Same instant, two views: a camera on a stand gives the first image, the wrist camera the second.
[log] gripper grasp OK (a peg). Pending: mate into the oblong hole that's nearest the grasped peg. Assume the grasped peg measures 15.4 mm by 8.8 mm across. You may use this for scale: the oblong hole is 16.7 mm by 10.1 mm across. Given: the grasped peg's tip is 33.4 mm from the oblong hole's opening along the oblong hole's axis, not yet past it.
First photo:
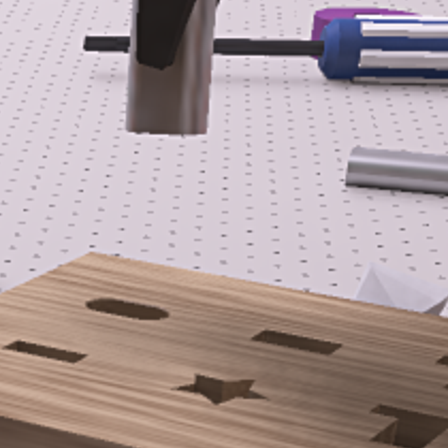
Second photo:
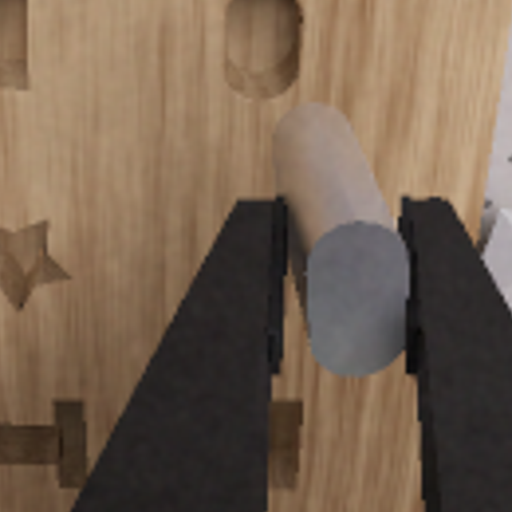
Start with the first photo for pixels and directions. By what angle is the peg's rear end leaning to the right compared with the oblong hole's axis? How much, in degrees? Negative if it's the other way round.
-3

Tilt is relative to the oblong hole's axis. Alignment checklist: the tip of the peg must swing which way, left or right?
left

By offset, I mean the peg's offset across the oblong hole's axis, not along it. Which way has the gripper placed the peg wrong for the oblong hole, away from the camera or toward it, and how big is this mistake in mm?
Away from the camera, 2.7 mm.

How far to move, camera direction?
2.7 mm toward the camera.

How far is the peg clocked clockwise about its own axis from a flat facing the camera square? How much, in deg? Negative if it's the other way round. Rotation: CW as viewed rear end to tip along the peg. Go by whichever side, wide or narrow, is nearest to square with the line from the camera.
18

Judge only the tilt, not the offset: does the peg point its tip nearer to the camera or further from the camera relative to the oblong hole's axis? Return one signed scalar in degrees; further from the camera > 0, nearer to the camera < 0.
-3

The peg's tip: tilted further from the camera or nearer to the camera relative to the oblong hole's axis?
Nearer

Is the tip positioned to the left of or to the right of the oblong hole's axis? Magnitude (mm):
Right, 3.2 mm

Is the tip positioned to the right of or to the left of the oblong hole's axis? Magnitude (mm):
Right, 3.2 mm
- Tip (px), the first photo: (165, 130)
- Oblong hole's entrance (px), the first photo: (128, 308)
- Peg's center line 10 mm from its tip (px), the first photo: (169, 75)
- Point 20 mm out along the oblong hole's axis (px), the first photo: (139, 205)
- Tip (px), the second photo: (313, 169)
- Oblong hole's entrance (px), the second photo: (262, 43)
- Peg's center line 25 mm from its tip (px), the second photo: (350, 278)
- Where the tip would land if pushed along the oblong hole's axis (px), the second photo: (290, 57)
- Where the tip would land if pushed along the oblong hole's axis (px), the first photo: (145, 306)
